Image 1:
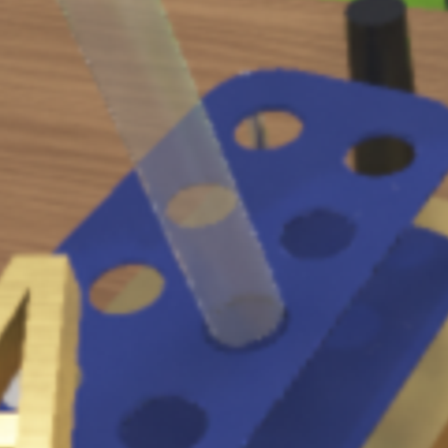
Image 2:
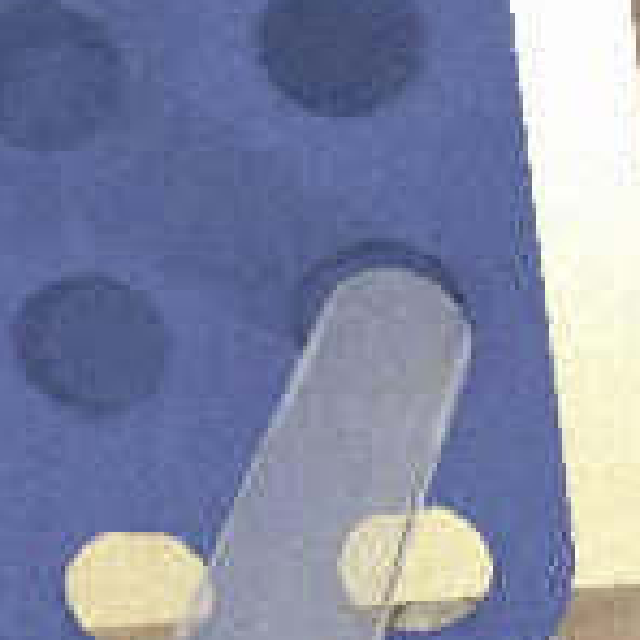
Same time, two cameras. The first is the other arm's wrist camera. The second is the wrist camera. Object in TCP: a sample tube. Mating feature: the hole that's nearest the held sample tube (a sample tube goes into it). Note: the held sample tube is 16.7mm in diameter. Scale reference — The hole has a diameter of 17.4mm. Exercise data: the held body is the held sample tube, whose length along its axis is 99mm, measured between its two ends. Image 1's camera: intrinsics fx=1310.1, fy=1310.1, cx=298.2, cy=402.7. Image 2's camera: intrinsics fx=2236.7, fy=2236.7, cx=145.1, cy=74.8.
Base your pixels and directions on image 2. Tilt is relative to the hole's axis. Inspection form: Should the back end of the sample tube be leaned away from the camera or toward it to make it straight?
The back end should be leaned 3° toward the camera.

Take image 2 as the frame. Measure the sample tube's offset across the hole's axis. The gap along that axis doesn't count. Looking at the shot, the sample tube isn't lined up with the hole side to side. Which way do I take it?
Left

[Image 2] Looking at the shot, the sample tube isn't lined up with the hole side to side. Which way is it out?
Right

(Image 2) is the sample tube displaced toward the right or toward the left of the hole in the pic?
toward the right

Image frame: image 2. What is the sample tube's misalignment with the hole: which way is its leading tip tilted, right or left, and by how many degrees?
Right, 11 degrees
